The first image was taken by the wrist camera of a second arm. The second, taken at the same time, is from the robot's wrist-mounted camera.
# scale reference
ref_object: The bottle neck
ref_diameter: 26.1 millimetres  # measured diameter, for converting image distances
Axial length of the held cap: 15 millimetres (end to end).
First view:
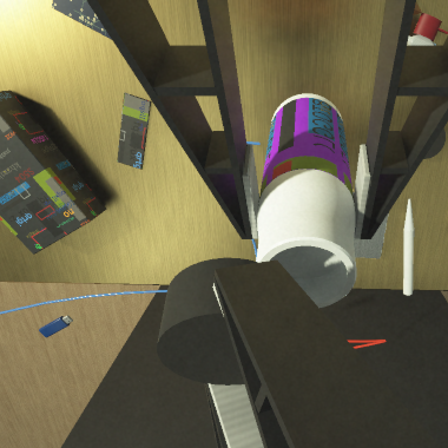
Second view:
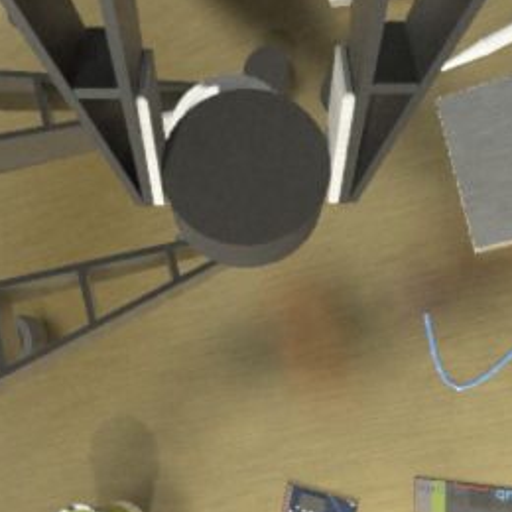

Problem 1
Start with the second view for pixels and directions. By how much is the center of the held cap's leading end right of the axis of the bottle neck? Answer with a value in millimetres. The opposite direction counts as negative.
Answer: 1

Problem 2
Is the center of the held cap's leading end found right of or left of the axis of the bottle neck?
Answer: Right

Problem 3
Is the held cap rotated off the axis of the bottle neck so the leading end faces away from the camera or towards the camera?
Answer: Towards

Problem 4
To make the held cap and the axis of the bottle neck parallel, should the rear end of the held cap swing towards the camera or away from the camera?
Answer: Towards

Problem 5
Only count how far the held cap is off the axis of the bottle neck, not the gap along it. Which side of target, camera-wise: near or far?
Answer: Near.

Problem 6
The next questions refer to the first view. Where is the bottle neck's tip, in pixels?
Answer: (305, 277)

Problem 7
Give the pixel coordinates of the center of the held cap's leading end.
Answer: (232, 300)

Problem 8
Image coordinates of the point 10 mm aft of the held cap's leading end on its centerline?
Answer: (230, 335)

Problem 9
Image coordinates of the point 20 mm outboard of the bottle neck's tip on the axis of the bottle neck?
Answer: (305, 342)

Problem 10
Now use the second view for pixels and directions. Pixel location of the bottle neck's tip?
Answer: (230, 129)

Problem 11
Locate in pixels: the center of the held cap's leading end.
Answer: (246, 195)

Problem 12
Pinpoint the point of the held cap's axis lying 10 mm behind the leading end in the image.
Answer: (245, 175)

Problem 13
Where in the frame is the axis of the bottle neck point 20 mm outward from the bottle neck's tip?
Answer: (222, 89)

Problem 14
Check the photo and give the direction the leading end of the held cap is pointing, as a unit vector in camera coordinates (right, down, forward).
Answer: [0.02, 0.25, 0.97]

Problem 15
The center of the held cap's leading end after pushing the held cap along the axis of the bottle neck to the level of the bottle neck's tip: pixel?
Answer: (248, 206)

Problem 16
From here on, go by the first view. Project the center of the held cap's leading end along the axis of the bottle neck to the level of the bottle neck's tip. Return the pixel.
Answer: (237, 275)

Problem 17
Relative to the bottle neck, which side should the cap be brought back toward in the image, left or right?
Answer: Right

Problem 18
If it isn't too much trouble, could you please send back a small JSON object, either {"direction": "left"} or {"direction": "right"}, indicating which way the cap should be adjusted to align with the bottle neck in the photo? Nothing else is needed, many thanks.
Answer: {"direction": "right"}
